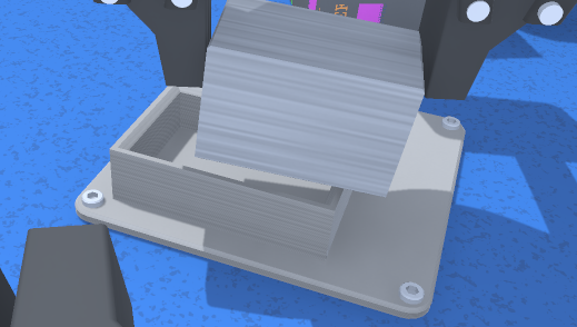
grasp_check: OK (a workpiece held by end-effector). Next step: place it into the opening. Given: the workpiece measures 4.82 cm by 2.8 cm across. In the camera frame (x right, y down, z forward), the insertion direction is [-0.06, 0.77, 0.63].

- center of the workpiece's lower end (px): (295, 145)
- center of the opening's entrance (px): (245, 137)
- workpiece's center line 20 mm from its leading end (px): (310, 80)
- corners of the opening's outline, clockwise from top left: (180, 86), (354, 129), (324, 198), (127, 145)
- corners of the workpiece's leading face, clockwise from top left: (217, 99), (383, 134), (382, 196), (197, 157)
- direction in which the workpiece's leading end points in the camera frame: [-0.13, 0.73, 0.67]
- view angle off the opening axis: 56°
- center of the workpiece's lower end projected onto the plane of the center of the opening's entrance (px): (292, 164)
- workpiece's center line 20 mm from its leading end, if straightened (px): (304, 77)
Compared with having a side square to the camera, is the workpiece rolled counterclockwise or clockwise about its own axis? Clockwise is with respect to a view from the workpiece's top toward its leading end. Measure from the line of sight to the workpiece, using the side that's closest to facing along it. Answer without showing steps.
counterclockwise
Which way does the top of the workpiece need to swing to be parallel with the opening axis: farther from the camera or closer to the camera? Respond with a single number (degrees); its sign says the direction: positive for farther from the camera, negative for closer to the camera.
3
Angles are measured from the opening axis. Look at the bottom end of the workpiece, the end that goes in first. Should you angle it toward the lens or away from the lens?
toward
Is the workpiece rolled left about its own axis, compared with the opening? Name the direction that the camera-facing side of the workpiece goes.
no
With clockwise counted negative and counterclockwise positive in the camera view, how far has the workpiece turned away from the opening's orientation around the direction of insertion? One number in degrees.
+11°
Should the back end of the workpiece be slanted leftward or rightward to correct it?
It should be slanted leftward.
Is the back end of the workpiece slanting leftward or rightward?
It slants rightward.
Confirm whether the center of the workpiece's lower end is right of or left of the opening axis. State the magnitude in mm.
13.8 mm right
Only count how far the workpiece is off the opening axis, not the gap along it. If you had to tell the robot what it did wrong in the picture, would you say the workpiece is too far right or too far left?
I'd say it's too far right.
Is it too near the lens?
Yes
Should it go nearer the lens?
No
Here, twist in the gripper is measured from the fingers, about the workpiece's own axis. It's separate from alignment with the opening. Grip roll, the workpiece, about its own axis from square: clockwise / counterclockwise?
clockwise
